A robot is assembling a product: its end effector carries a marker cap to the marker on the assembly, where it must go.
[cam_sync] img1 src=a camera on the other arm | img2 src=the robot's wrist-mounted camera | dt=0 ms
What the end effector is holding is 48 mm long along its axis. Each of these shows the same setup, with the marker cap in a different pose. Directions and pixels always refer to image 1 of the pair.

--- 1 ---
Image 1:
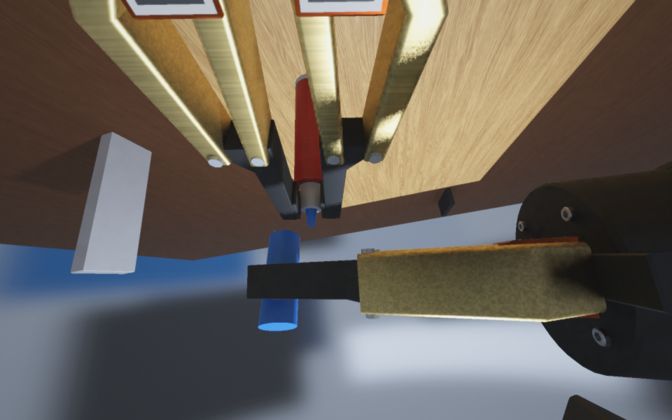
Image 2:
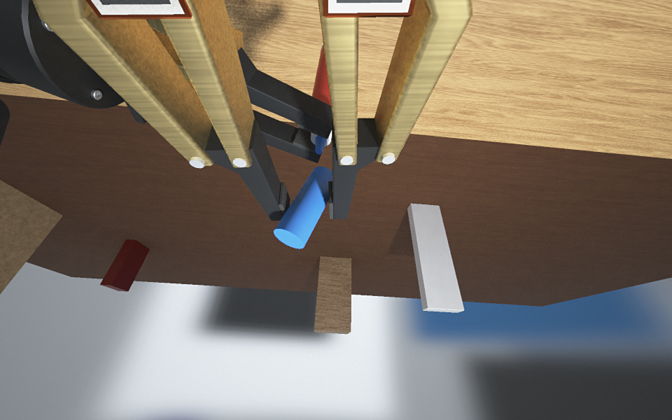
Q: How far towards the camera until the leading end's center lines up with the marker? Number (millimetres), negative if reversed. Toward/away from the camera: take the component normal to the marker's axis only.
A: +11.5
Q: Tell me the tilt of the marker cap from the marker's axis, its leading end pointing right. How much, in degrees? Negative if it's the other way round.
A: +1.7
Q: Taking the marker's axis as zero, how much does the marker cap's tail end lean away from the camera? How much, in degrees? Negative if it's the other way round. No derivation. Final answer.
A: -18.5
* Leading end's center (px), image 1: (285, 237)
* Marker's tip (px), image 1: (311, 226)

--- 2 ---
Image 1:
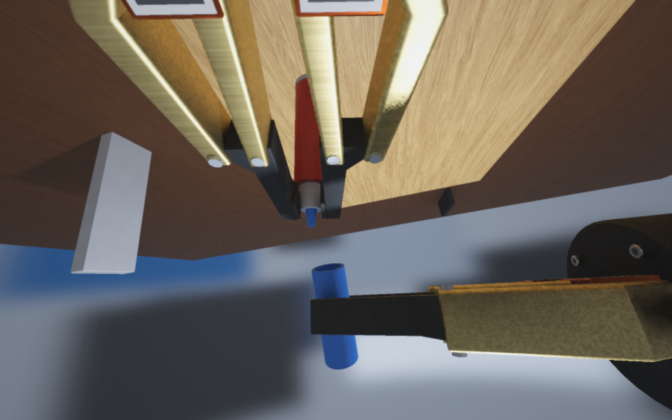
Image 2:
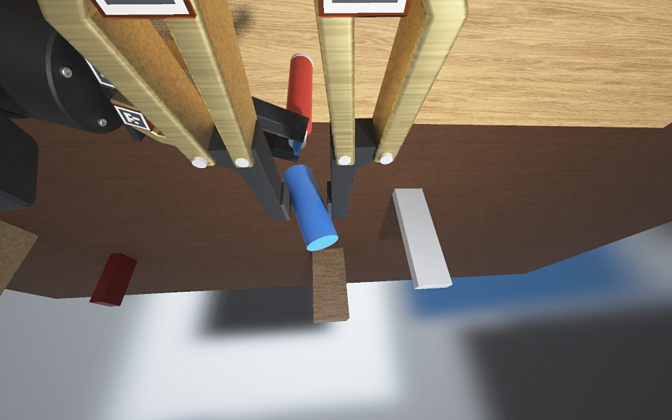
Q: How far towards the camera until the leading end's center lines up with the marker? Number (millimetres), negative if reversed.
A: -0.8
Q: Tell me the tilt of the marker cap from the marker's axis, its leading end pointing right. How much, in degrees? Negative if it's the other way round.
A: -7.3
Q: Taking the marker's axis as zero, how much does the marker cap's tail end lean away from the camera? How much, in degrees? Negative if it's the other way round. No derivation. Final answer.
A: +17.5
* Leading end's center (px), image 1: (327, 267)
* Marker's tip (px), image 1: (311, 226)

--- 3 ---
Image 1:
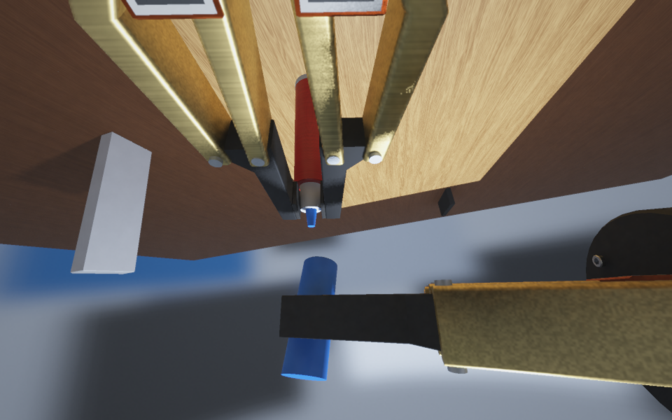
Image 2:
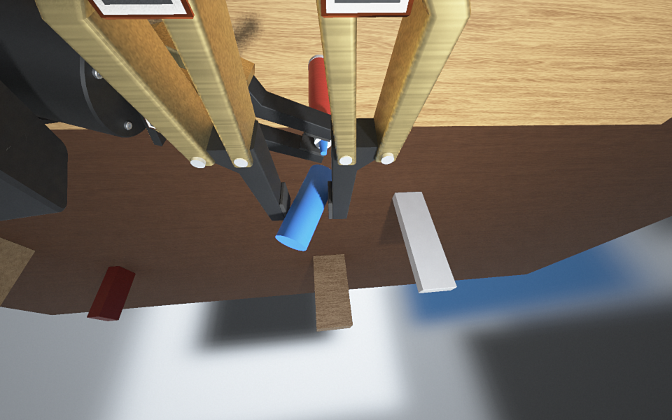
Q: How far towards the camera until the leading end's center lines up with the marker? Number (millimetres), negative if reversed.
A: -2.7
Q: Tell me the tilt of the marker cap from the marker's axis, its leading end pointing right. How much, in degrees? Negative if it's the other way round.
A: +9.4
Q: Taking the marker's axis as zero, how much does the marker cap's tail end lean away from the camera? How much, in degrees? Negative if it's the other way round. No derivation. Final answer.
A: -21.4
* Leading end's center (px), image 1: (320, 264)
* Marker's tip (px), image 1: (311, 226)

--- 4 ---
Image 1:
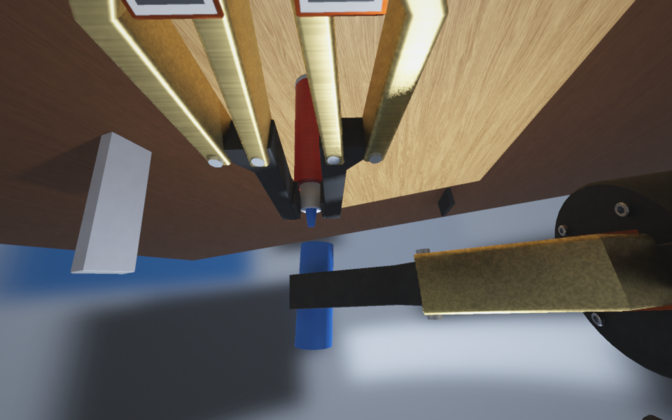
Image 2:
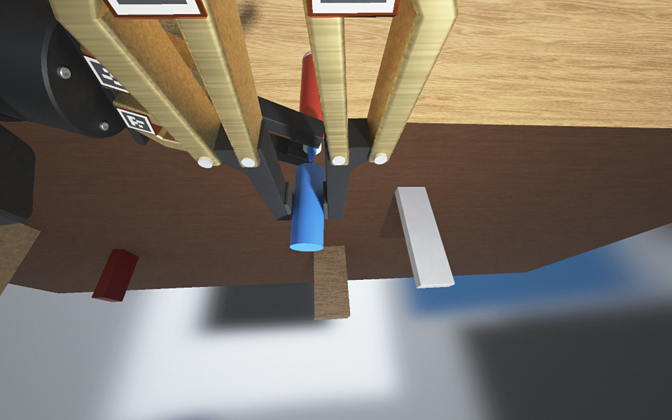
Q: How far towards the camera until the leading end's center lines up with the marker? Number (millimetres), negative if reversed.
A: -1.6
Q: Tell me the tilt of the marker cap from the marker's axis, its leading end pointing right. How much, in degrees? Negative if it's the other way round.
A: +3.2
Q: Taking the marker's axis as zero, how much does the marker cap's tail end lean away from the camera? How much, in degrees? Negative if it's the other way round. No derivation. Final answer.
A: -0.2
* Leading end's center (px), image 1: (317, 244)
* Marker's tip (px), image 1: (311, 226)

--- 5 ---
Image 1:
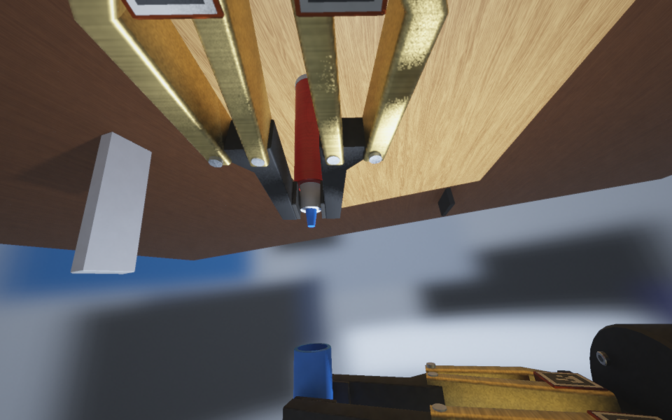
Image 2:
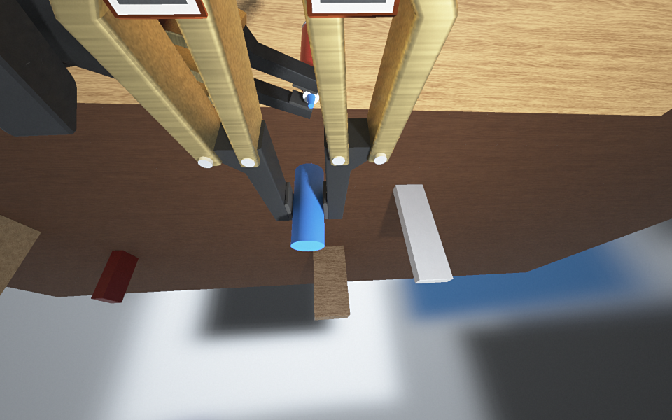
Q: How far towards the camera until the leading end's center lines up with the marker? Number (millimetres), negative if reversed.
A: 0.0
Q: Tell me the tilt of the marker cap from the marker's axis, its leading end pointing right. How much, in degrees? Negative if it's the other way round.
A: 0.0
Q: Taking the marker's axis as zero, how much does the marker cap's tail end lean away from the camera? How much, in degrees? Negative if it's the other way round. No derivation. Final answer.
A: 0.0
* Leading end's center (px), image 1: (312, 347)
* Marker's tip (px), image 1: (311, 226)
